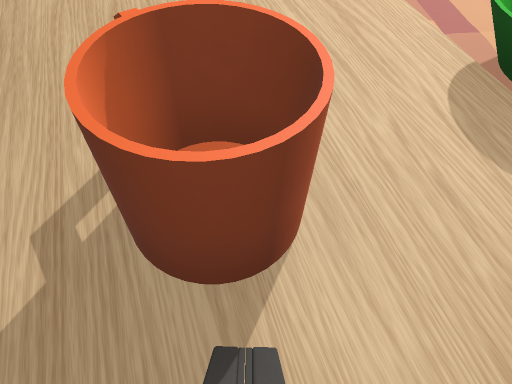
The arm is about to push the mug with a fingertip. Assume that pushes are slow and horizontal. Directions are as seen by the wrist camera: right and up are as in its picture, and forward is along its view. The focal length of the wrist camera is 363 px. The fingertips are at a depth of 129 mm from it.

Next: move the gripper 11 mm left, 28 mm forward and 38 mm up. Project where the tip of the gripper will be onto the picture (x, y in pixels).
[221, 242]

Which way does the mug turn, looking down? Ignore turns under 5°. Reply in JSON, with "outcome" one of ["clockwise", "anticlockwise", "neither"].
{"outcome": "neither"}

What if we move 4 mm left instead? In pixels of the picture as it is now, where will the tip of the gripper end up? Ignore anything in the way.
[234, 360]
